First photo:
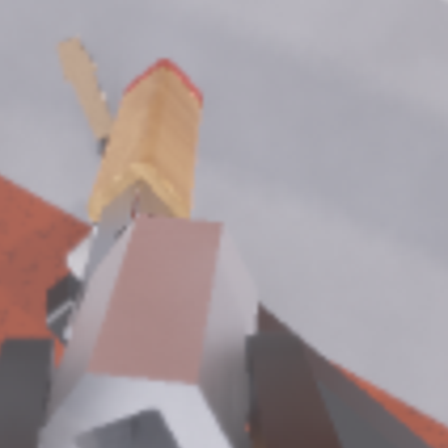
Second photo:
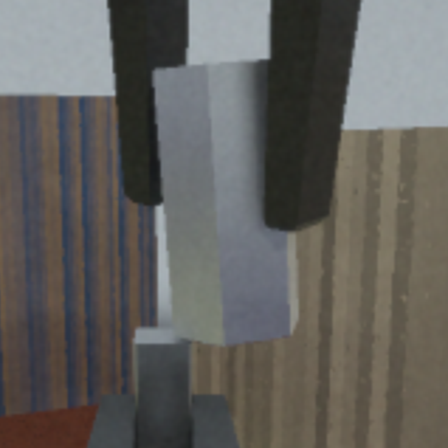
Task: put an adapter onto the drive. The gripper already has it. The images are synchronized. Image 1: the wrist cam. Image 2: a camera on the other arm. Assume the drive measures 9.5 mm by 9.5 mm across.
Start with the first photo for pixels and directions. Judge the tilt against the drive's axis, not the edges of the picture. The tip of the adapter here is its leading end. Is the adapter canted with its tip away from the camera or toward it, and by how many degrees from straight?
Tip toward the camera, 4°

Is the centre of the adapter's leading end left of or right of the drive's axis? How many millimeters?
7.1 mm right

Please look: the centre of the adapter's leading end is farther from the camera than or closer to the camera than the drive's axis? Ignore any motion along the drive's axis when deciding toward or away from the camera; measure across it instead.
Closer

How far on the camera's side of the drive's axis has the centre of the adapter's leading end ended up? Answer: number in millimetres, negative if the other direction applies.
10.1

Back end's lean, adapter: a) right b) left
b

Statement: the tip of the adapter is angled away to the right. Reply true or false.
true

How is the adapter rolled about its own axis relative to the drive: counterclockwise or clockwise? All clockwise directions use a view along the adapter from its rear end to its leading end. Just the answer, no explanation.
Clockwise

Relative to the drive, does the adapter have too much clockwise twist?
Yes.

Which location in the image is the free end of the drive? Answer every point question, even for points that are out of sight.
(111, 338)

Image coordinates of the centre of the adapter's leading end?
(175, 282)

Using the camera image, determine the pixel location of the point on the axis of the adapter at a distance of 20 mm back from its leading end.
(158, 355)

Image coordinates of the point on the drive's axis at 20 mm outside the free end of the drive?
(96, 408)

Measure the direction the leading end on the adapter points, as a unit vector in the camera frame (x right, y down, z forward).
[0.13, -0.42, 0.90]

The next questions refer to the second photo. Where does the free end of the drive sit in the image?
(163, 335)

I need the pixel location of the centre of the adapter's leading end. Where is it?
(237, 328)

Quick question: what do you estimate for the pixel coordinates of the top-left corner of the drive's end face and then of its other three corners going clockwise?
(135, 328), (191, 328), (193, 343), (133, 343)

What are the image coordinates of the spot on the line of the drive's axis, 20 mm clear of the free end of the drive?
(163, 214)

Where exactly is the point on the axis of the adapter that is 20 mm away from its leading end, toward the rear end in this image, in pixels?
(230, 208)

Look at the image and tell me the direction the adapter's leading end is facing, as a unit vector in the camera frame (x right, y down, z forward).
[0.08, 0.96, 0.28]

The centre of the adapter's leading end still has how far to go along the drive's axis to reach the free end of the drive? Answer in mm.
1.0 mm

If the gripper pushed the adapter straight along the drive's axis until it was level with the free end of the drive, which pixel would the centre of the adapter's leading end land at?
(237, 334)

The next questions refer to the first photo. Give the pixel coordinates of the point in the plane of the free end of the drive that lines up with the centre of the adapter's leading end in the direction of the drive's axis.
(175, 280)

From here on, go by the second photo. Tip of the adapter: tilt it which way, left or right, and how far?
4° to the left
